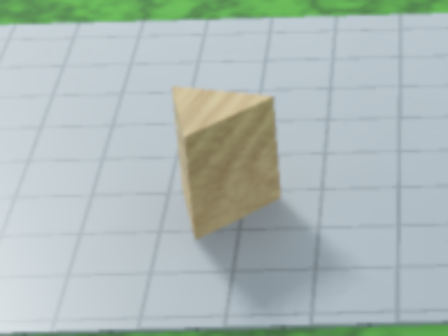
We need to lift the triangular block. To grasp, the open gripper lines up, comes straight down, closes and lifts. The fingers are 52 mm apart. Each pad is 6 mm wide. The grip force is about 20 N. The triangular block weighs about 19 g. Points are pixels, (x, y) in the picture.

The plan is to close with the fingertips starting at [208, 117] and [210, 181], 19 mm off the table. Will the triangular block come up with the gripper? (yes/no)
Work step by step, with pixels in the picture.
Way in: a finger hits the triangular block at [198, 126].
Answer: no
